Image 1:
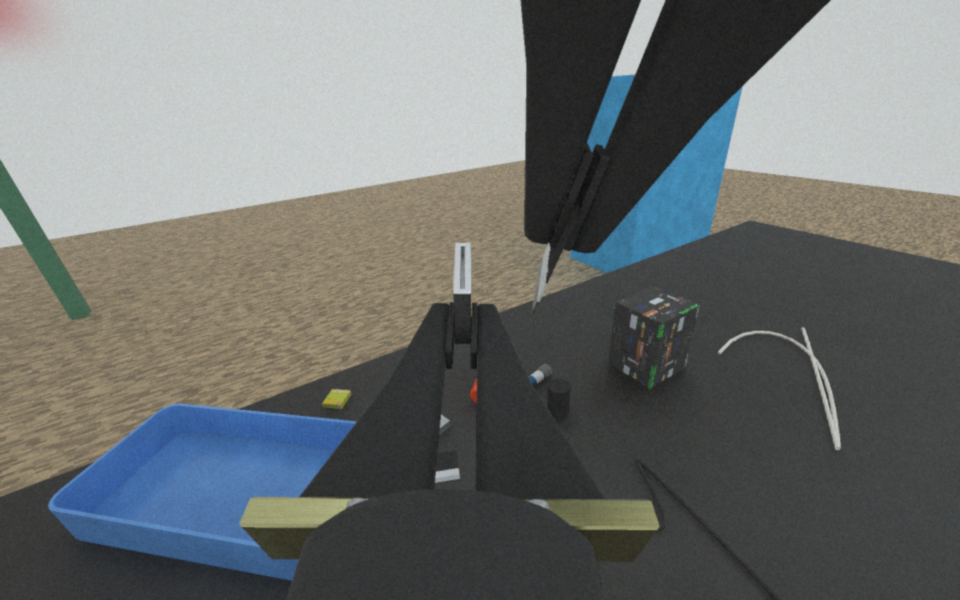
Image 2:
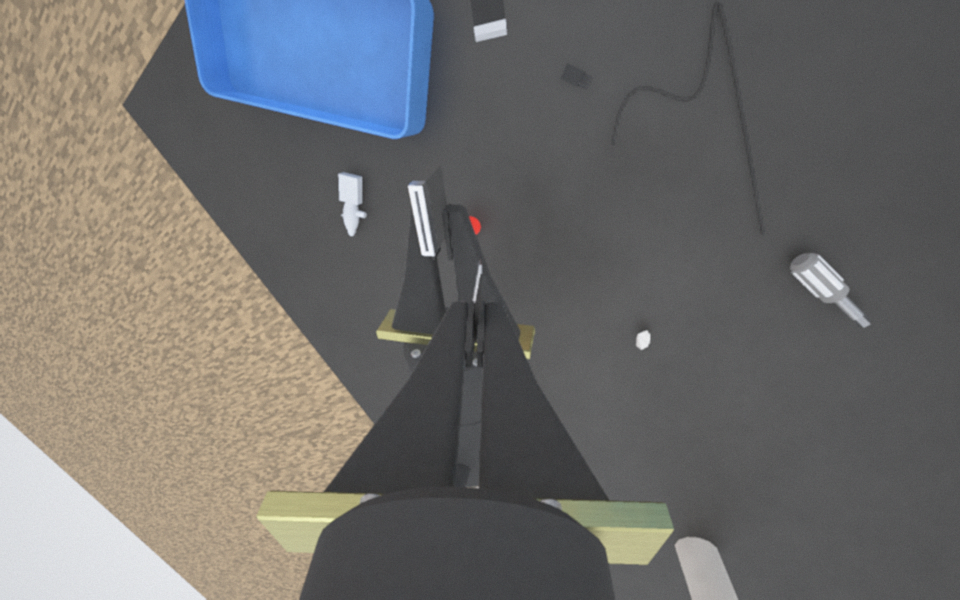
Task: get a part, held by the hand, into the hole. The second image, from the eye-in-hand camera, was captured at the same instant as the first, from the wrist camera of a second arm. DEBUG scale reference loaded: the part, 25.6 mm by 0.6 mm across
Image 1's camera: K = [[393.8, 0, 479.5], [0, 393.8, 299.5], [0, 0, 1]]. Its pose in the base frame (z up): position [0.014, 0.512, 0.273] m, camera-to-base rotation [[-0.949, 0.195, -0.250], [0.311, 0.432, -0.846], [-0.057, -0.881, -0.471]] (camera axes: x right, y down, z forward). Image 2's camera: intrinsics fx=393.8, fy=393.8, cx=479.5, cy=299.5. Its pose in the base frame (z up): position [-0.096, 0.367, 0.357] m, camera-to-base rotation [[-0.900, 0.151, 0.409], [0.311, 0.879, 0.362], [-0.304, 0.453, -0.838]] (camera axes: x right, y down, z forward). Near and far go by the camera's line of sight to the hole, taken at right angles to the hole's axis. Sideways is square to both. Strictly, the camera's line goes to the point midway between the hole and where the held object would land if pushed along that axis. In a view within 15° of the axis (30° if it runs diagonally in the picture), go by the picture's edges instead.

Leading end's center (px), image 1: [536, 287]
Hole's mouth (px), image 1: [462, 265]
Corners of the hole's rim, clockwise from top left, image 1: [461, 245], [464, 245], [463, 288], [459, 288]
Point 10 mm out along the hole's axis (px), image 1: [461, 240]
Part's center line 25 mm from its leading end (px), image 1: [571, 209]
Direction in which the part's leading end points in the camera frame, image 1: [-0.26, 0.76, 0.59]
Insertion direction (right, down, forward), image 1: [-0.01, 0.78, 0.63]
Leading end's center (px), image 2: [475, 286]
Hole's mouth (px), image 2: [421, 223]
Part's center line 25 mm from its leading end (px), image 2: [476, 327]
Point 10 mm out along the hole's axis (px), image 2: [412, 235]
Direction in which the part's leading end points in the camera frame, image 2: [-0.02, -0.61, 0.79]
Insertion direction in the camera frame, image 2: [0.24, -0.62, 0.75]
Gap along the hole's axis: 8 mm
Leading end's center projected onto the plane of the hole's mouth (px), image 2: [480, 275]
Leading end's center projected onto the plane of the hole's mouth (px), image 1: [534, 307]

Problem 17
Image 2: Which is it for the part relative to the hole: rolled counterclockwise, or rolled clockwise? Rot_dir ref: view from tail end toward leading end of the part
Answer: Clockwise

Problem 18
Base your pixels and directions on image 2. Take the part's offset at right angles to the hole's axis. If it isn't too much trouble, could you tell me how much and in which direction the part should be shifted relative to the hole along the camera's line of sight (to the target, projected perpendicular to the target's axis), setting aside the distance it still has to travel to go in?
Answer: 8 mm toward the camera

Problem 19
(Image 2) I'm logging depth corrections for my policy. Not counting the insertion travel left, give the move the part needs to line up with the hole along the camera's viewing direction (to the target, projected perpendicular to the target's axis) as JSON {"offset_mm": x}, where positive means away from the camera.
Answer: {"offset_mm": -8}

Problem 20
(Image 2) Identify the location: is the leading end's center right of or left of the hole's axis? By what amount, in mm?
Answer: Right, 31 mm

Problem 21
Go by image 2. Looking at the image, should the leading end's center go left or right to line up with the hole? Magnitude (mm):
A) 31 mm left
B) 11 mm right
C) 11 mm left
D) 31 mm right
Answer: A

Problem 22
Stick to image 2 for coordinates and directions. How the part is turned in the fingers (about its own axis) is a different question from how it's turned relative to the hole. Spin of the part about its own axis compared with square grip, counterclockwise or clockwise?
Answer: Clockwise

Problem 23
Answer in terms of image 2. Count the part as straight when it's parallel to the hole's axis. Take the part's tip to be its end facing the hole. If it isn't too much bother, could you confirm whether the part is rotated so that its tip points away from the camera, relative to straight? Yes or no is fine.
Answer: Yes

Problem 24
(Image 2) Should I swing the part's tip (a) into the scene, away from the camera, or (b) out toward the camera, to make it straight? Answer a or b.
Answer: b

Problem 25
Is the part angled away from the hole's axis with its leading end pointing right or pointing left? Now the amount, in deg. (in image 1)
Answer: Left, 14.8 degrees
